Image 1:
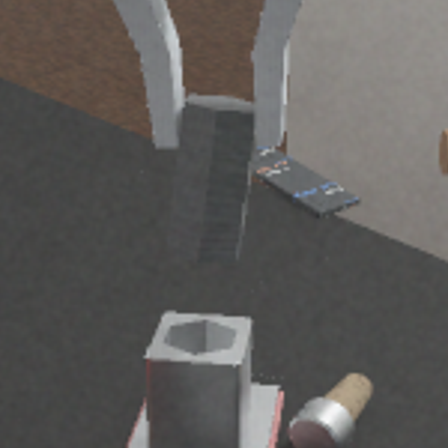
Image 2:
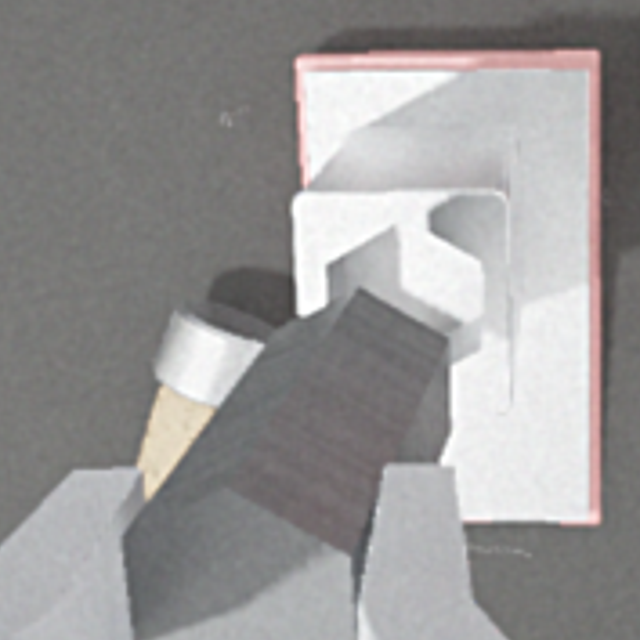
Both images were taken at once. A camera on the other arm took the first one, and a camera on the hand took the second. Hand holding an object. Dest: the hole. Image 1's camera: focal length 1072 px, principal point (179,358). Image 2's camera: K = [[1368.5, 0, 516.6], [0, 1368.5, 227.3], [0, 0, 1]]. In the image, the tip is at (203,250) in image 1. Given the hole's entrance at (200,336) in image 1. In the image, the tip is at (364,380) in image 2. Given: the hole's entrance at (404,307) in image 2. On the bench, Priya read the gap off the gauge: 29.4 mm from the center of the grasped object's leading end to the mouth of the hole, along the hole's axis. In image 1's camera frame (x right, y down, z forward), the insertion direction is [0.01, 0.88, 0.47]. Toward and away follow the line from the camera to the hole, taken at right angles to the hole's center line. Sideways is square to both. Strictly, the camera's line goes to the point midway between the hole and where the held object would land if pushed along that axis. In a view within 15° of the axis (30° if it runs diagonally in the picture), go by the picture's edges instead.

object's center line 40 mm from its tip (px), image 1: (221,117)
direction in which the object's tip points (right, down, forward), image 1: [-0.12, 0.91, 0.40]
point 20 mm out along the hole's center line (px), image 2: (385,357)
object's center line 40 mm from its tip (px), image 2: (254,579)
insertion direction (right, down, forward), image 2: [0.04, -0.26, 0.96]
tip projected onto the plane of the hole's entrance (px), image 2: (395,302)
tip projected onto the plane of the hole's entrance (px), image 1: (203,337)
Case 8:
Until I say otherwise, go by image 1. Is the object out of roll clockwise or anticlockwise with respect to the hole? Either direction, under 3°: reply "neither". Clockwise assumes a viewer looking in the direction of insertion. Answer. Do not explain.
neither
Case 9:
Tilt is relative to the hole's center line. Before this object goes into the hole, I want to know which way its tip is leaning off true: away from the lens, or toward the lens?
Toward the lens
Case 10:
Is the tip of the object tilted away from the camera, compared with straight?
No
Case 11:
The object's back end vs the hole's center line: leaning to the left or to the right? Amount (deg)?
right, 7°
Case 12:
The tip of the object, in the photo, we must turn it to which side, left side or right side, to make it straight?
right
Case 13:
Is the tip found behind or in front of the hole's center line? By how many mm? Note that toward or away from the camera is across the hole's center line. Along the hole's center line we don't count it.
in front, 0.9 mm
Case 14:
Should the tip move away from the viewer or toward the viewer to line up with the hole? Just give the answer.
away
